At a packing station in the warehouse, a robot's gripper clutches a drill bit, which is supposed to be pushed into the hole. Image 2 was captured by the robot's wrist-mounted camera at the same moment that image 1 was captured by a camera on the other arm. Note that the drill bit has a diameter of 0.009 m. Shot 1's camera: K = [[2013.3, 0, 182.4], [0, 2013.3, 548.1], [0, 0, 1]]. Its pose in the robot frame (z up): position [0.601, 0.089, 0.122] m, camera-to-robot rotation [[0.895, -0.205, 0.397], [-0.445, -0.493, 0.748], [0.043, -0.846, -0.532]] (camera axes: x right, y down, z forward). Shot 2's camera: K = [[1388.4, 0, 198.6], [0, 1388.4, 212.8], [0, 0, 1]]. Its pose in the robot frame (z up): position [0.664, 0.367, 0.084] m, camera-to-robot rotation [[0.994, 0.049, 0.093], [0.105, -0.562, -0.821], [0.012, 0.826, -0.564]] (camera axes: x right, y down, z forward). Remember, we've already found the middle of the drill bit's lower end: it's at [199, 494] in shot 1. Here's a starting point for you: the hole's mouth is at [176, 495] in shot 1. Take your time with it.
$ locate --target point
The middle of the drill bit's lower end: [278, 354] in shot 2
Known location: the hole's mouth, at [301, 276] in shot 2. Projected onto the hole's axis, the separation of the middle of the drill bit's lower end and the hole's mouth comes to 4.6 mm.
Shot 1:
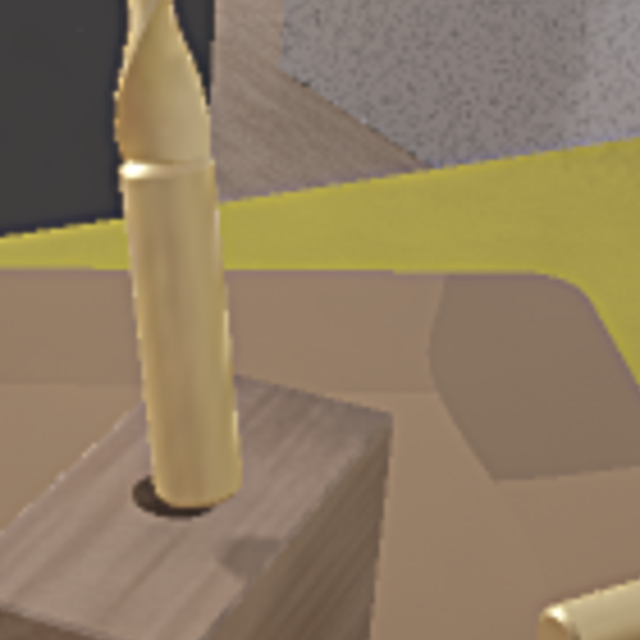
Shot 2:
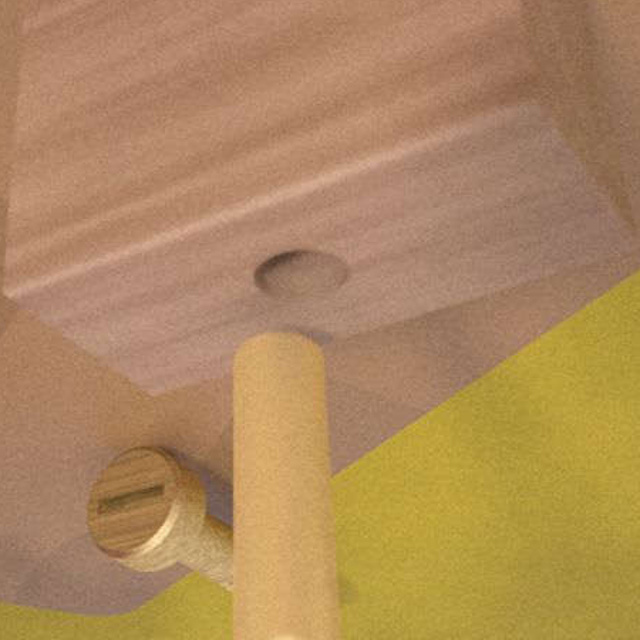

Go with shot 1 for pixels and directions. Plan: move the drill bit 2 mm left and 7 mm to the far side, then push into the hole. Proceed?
Not yet. Swing the drill bit's rear end 8 degrees right and 9 degrees to the near side, pivoting on its leading end. Then make that move, and guide it straight in.

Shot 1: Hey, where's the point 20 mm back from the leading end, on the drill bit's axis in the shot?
[180, 306]

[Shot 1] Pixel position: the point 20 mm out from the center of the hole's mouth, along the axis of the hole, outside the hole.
[184, 325]

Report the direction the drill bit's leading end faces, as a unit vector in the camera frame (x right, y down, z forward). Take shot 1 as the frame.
[0.10, 0.92, 0.39]

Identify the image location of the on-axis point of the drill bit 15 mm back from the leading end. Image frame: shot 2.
[282, 477]

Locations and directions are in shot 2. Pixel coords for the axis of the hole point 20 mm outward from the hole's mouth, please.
[313, 464]

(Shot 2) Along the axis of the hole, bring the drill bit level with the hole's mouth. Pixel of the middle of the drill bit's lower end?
[276, 314]

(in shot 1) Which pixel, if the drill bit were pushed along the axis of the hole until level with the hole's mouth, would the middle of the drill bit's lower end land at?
[197, 533]
